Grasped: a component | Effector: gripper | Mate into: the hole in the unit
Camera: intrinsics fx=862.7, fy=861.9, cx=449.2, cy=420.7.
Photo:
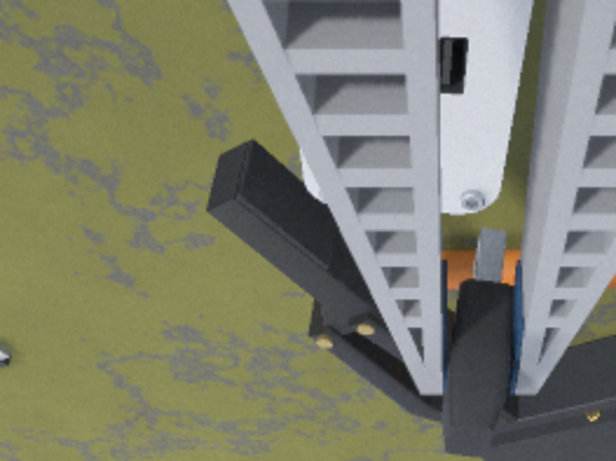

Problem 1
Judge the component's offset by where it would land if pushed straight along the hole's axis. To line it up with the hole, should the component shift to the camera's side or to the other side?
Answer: the camera's side
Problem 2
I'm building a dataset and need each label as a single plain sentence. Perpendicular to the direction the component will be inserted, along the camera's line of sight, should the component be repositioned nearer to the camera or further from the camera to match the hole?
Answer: It should be repositioned nearer to the camera.
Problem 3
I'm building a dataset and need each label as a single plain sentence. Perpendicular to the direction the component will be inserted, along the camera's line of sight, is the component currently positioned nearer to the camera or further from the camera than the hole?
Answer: It is positioned further from the camera.
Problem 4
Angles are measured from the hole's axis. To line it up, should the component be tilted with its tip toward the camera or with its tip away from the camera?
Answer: Tilt it 2° with its tip away from the camera.
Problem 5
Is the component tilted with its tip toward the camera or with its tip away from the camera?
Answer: It's tilted 2° with its tip toward the camera.
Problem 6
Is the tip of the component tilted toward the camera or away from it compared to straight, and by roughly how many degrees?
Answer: Toward the camera, 2°
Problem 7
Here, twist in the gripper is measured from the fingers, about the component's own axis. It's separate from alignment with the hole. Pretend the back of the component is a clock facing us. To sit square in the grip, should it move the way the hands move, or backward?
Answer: It should move backward, 4°.
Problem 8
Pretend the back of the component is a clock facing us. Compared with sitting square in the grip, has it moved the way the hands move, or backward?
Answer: It has moved the way the hands move, 4°.
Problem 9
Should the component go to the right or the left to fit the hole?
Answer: It should go to the left.
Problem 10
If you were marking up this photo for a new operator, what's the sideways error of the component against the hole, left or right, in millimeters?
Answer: Right, 6.7 mm
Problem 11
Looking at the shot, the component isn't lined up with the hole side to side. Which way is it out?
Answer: Right
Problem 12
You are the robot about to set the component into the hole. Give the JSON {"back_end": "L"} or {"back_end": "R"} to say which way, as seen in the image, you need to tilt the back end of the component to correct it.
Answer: {"back_end": "R"}
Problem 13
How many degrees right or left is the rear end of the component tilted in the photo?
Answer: 6° left.
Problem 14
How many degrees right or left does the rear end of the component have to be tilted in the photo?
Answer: 6° right.
